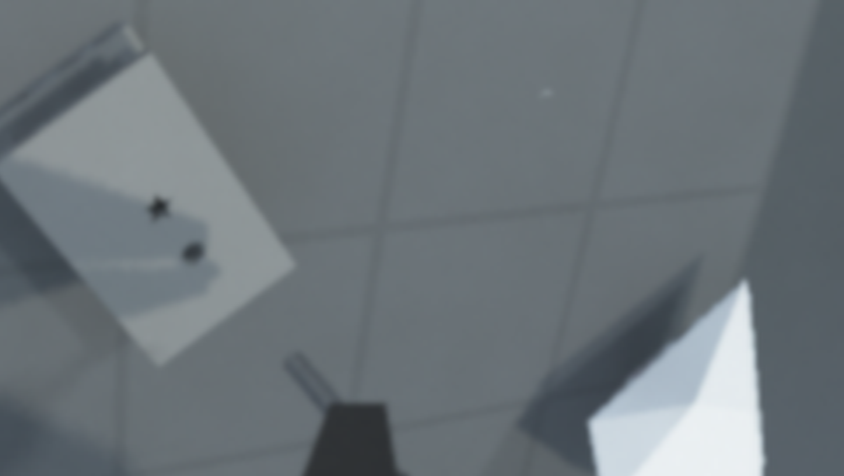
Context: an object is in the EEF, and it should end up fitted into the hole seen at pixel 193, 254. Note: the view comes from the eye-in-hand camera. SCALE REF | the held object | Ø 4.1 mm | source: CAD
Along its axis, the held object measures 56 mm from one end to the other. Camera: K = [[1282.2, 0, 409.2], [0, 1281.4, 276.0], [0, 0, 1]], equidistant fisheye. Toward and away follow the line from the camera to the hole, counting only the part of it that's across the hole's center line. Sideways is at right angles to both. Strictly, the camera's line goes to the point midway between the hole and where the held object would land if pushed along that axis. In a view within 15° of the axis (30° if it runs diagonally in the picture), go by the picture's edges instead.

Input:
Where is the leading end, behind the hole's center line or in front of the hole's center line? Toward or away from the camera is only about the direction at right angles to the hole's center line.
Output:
behind
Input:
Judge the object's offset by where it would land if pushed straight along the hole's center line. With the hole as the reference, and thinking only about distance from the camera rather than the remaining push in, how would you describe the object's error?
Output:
Further from the camera than the target
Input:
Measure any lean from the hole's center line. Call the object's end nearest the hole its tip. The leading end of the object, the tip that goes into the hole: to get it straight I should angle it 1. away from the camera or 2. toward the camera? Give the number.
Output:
2
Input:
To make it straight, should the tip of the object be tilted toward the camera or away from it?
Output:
The tip should be tilted 7° toward the camera.
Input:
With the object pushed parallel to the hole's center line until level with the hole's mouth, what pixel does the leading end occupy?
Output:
[225, 264]
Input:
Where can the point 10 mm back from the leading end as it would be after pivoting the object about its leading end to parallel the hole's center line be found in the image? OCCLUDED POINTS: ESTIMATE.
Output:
[316, 393]
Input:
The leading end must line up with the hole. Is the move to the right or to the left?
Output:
left
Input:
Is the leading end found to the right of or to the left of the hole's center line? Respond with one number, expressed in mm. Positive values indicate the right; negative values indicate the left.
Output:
3.8
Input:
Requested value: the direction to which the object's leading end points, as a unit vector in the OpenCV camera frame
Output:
[-0.45, -0.39, 0.81]
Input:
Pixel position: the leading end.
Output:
[292, 360]
